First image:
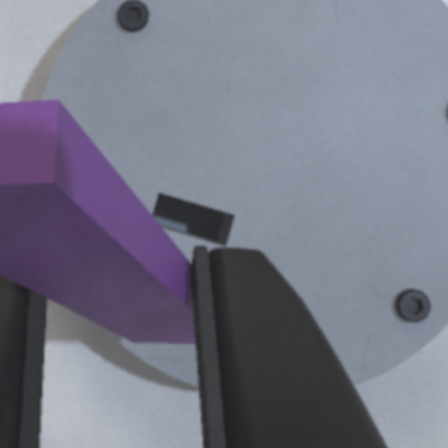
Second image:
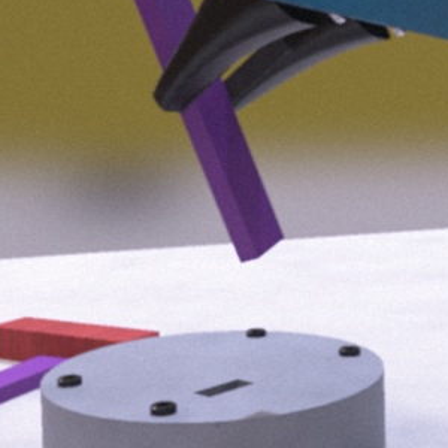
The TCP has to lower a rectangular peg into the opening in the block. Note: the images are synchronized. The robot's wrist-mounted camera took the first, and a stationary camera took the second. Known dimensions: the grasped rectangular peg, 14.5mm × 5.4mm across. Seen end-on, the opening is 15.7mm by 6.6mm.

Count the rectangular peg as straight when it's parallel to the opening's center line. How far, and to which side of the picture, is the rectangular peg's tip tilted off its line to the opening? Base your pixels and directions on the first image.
13° to the right

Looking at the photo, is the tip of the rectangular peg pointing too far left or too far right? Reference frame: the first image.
It's pointing too far right.

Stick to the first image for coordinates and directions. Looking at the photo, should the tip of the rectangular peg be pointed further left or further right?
It should be pointed further left.

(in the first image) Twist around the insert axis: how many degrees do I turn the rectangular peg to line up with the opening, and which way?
17°, clockwise

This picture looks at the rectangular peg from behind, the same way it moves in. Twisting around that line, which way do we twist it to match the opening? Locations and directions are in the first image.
Clockwise.

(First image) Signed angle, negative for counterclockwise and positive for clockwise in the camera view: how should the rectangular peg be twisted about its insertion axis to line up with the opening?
17°

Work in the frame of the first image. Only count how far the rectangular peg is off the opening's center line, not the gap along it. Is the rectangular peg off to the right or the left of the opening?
It's off to the left.

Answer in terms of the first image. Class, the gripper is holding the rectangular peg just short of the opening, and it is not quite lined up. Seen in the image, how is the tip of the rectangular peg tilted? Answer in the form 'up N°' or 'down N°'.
down 16°

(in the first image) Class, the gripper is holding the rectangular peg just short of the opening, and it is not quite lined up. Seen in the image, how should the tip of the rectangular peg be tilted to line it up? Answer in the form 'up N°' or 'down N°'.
up 16°

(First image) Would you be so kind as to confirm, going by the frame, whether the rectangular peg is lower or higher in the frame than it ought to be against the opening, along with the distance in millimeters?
Lower, 15.1 mm

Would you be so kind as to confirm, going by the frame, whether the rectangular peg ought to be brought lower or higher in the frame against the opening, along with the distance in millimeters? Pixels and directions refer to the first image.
Higher, 15.1 mm

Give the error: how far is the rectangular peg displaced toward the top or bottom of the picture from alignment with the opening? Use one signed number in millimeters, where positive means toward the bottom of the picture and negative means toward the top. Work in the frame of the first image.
+15.1 mm
